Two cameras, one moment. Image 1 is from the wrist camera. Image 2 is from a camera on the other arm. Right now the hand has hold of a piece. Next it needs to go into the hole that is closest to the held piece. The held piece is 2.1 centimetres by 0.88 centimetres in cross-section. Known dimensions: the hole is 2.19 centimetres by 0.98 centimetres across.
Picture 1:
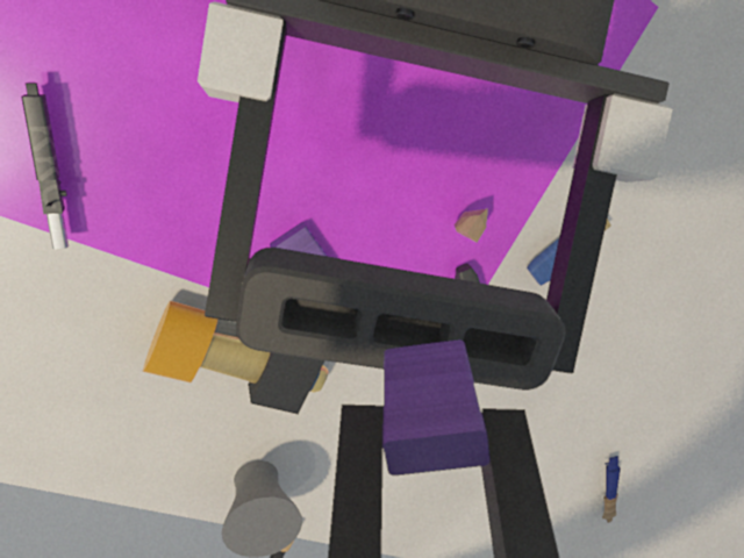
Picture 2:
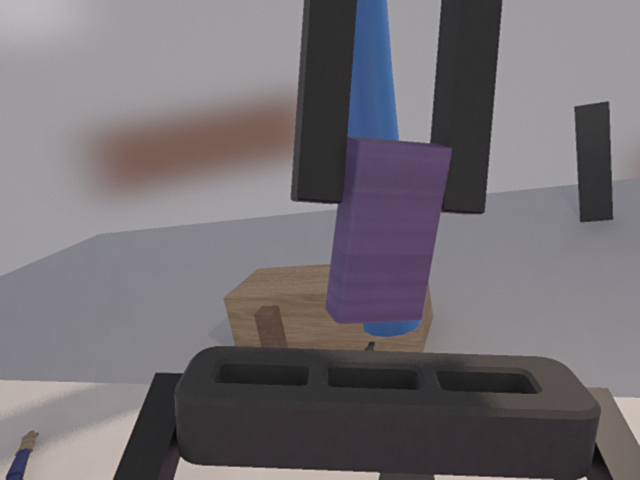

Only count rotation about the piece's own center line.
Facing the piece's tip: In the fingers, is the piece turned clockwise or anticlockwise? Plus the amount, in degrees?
10° clockwise
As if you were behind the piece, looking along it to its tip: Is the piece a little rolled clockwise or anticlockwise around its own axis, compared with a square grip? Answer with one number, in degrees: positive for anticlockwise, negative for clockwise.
+10
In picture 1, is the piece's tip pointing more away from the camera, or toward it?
Away
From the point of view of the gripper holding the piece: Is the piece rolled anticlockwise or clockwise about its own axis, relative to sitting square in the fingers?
Anticlockwise
